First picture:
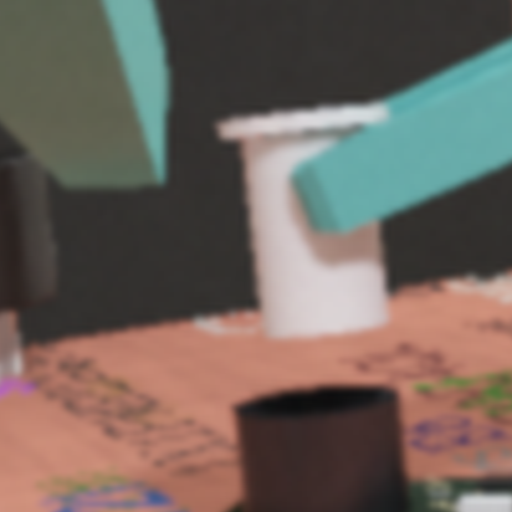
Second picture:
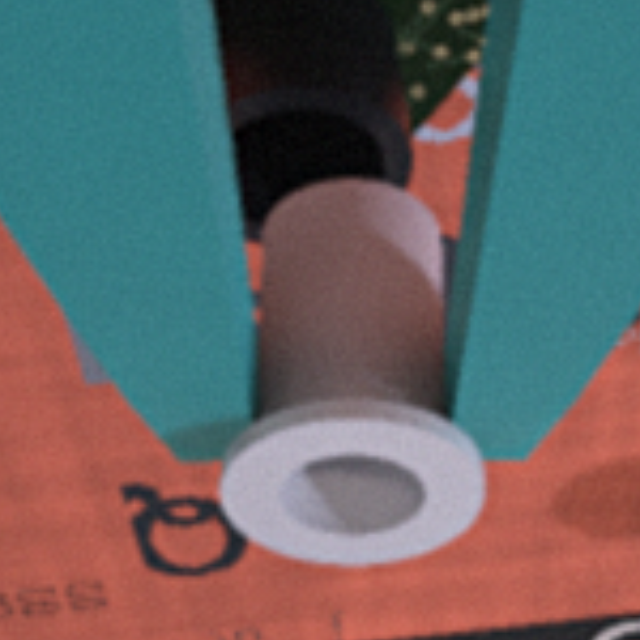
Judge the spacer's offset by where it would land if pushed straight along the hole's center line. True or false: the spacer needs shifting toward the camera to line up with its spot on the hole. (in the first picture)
False

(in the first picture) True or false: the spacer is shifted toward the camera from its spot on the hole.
True

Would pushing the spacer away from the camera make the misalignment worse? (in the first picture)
No

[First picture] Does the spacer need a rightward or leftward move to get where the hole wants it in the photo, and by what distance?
Leftward, 2.3 mm

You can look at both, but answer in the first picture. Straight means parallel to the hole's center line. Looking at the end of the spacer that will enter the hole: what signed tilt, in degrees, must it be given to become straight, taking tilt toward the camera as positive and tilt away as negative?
-5°

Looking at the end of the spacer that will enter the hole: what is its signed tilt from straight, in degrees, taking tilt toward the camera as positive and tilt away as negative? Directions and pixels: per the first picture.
5°

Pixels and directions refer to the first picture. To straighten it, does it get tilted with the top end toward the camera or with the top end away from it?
Top toward
